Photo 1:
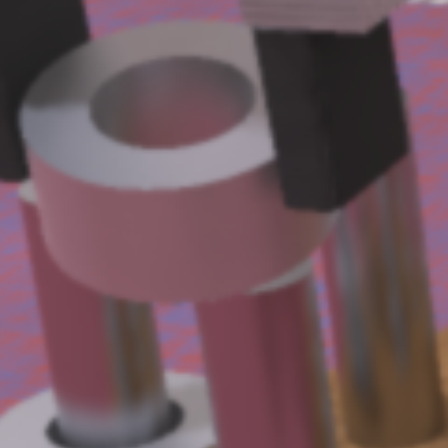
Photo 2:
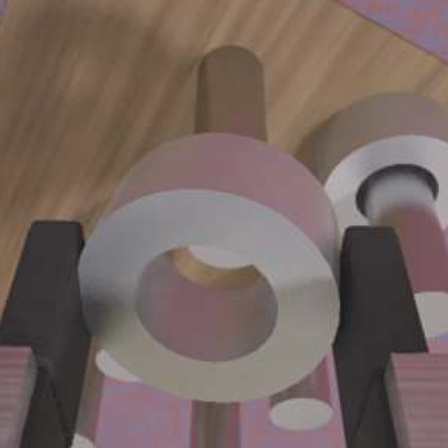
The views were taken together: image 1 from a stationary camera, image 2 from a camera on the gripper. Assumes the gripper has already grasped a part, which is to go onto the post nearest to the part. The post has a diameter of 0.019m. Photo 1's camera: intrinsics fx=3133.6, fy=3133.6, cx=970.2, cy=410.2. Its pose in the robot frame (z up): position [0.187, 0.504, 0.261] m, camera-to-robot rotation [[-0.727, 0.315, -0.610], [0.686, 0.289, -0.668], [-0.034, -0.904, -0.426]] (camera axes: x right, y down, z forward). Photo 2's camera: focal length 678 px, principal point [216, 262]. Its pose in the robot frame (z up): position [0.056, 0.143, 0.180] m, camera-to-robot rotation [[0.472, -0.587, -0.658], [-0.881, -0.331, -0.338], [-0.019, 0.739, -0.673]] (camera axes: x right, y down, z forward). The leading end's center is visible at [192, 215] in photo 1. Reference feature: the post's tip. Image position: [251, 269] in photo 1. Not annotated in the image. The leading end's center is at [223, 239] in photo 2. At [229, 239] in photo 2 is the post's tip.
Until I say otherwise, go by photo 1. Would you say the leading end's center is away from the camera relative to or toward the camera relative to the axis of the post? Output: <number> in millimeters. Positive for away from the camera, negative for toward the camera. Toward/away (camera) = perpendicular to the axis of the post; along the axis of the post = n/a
-13.7

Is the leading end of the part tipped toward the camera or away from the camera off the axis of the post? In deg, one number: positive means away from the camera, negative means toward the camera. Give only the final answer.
15

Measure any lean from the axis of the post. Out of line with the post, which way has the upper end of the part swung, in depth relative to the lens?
Toward the lens
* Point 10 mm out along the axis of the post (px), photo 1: [243, 210]
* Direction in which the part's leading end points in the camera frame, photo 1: [-0.02, 0.76, 0.65]
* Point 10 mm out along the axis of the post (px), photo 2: [228, 273]
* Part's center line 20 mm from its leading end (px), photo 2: [205, 304]
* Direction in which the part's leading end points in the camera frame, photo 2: [0.15, -0.56, 0.82]
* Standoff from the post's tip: 15.3 mm
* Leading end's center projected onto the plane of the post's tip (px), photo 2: [224, 186]
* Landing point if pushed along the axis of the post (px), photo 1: [206, 309]
